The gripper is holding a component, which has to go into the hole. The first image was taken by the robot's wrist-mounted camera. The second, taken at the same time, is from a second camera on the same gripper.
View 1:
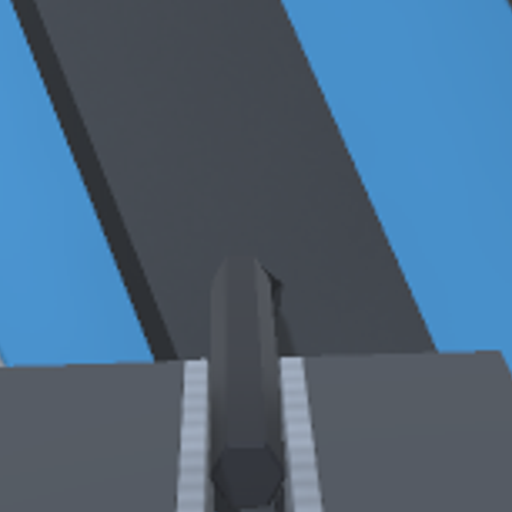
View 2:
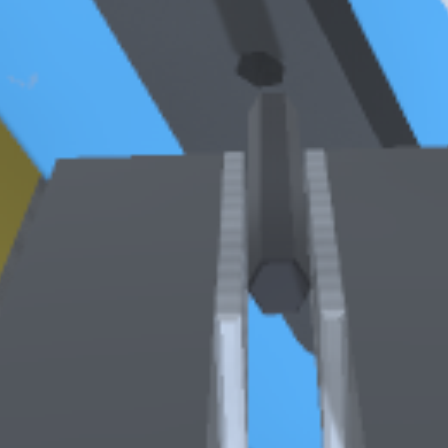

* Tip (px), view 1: [240, 280]
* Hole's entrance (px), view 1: [254, 294]
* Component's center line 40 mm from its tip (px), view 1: [246, 439]
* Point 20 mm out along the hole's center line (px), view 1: [307, 231]
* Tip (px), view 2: [272, 112]
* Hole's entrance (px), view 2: [260, 69]
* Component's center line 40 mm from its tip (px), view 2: [278, 254]
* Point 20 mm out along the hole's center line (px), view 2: [219, 212]
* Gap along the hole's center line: 0.0063 m
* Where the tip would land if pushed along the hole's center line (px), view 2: [284, 69]
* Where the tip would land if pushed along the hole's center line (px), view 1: [226, 298]
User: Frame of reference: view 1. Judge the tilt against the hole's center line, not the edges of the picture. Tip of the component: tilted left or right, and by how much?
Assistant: Right by 10°
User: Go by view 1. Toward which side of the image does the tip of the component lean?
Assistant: Right
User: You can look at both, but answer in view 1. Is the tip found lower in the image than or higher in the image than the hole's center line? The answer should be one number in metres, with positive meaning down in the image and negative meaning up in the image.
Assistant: 0.0005
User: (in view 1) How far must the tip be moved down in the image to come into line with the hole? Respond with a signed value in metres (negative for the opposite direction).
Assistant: -0.0005
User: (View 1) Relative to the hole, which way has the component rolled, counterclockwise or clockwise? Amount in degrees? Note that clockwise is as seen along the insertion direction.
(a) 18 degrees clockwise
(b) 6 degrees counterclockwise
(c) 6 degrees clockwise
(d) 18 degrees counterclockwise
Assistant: a
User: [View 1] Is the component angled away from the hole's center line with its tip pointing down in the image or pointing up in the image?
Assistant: Up
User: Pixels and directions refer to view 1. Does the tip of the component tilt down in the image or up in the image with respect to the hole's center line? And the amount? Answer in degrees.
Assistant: Up, 31 degrees
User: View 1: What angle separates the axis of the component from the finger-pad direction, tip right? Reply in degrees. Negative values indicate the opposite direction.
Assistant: 0
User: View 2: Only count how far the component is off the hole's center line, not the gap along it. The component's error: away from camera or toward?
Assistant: Toward the camera.
